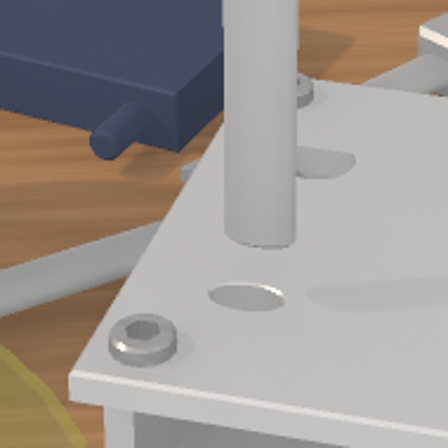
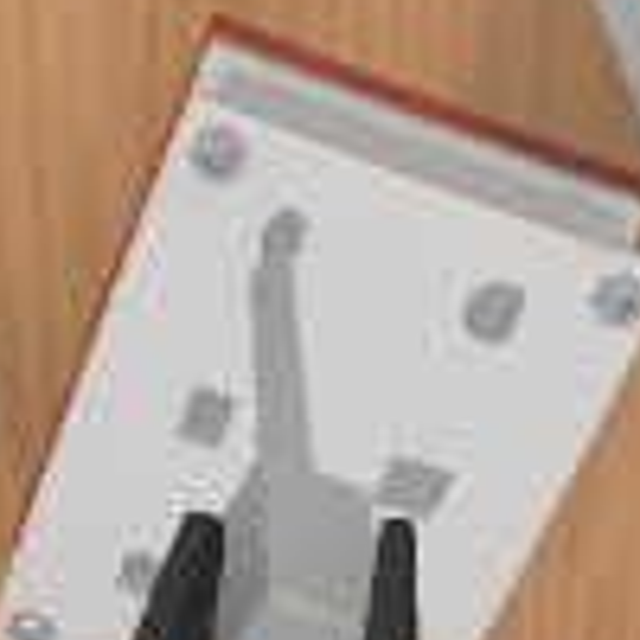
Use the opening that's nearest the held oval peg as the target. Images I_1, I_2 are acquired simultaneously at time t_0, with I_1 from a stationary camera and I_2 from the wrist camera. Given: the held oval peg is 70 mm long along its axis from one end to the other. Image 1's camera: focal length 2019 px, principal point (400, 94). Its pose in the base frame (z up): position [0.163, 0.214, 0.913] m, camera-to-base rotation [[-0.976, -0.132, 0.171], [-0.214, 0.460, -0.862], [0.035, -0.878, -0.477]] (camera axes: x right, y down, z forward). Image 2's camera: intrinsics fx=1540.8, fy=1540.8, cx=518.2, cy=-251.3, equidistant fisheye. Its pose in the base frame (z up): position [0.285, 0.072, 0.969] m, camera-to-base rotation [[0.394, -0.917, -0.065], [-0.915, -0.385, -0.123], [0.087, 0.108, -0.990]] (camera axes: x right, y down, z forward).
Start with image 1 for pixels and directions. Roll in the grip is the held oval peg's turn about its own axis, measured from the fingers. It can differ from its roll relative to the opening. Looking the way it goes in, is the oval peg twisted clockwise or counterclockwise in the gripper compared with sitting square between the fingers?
It's twisted clockwise in the gripper.

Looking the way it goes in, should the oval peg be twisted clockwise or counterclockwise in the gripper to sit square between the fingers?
It should be twisted counterclockwise in the gripper.

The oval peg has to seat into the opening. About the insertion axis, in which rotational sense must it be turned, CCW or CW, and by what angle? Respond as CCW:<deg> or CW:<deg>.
CCW:6

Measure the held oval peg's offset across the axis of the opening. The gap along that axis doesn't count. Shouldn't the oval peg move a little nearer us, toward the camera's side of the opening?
No

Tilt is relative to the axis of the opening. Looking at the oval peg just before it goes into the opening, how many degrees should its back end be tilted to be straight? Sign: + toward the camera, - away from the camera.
+5°

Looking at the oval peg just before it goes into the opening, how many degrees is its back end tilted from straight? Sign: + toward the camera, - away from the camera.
-5°

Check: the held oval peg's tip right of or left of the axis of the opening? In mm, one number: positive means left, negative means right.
-1.3

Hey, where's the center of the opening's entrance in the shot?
(246, 296)

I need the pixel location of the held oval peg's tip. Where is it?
(259, 239)

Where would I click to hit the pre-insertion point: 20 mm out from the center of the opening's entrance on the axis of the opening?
(246, 120)

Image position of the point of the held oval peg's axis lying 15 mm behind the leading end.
(260, 98)

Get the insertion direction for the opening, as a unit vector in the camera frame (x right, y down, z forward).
[-0.04, 0.88, 0.48]

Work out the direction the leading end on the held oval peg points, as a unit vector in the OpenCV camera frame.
[-0.03, 0.92, 0.40]

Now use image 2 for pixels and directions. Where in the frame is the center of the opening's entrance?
(283, 236)

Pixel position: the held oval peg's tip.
(271, 271)

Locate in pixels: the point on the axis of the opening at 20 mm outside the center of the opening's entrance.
(272, 312)

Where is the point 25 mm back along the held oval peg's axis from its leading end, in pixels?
(278, 378)

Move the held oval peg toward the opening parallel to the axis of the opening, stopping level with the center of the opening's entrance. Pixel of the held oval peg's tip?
(275, 245)

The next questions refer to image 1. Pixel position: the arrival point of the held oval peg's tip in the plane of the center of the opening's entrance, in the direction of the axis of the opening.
(259, 301)

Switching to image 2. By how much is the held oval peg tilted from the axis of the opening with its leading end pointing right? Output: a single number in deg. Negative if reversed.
-5

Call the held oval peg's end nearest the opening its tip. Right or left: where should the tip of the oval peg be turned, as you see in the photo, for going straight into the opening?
right

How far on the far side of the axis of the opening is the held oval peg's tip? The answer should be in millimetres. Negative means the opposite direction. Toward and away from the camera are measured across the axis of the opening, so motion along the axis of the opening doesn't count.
+1.3
